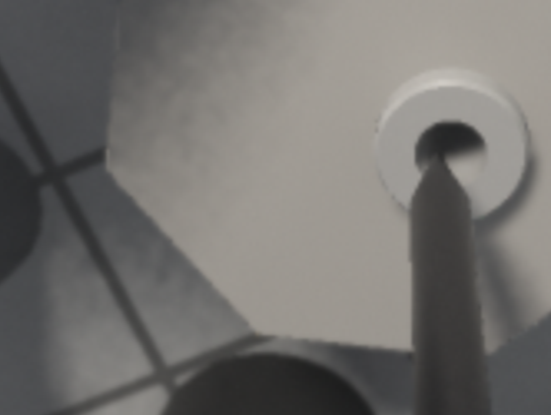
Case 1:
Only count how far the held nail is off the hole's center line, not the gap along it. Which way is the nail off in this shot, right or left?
It's off to the left.

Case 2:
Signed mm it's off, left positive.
1.2 mm

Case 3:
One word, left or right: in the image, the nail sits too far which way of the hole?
left

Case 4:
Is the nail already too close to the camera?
Yes

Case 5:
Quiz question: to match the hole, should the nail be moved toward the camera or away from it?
Away from it

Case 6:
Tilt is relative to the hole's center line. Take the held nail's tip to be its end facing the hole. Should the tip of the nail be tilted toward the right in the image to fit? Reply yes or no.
yes
